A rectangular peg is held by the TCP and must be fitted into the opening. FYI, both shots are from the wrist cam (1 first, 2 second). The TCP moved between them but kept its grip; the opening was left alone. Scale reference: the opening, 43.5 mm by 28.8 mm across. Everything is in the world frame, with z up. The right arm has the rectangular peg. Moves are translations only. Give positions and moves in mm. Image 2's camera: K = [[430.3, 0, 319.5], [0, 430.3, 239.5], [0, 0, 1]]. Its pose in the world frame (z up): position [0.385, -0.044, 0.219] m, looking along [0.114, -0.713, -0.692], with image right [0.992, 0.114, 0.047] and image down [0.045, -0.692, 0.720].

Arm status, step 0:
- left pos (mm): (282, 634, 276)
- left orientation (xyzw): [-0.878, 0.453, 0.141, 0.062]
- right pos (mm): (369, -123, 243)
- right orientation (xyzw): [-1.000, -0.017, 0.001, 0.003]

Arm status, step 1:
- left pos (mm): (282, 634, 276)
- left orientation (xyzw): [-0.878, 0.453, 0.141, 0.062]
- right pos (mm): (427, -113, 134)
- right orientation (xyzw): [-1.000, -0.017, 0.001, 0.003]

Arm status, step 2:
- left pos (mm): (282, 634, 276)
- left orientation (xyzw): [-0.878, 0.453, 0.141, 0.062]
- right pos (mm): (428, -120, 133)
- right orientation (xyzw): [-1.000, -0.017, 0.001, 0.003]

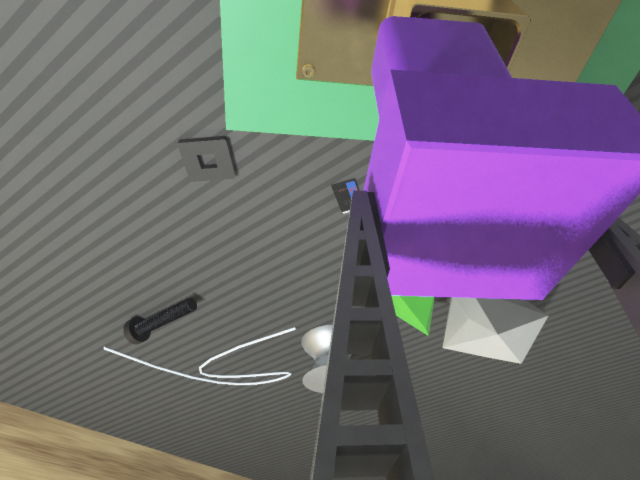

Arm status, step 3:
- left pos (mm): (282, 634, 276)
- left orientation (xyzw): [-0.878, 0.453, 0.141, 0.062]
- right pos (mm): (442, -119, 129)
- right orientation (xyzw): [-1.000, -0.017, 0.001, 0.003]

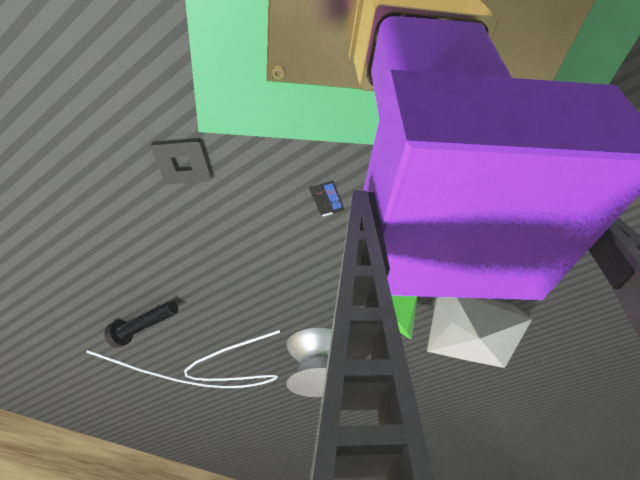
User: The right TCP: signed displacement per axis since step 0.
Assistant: (73, 4, -114)
